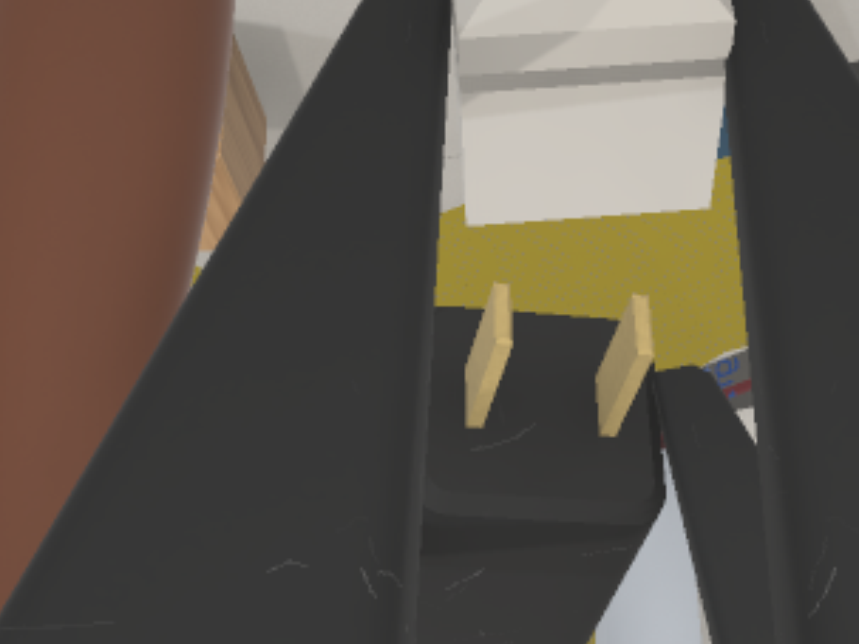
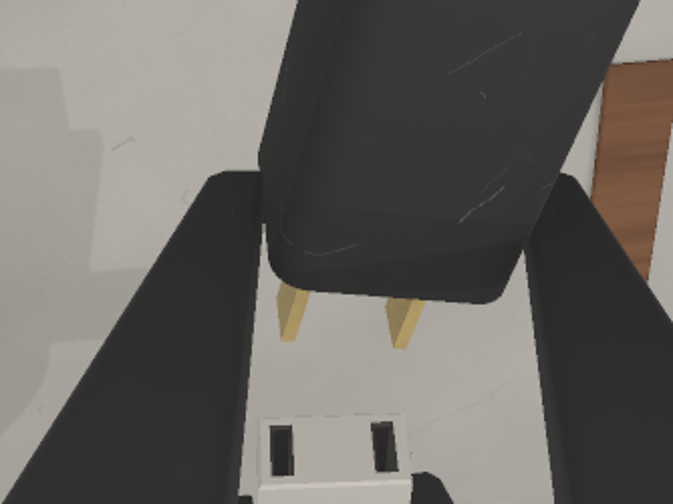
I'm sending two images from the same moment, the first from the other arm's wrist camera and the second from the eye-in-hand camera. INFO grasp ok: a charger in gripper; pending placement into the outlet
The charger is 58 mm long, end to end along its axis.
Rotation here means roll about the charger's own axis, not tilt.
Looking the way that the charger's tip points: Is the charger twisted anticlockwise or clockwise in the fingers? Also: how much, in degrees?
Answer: 8 degrees anticlockwise

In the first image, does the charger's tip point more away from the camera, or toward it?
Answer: toward

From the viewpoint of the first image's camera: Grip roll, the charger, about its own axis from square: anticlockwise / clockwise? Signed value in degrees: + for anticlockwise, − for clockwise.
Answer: -8
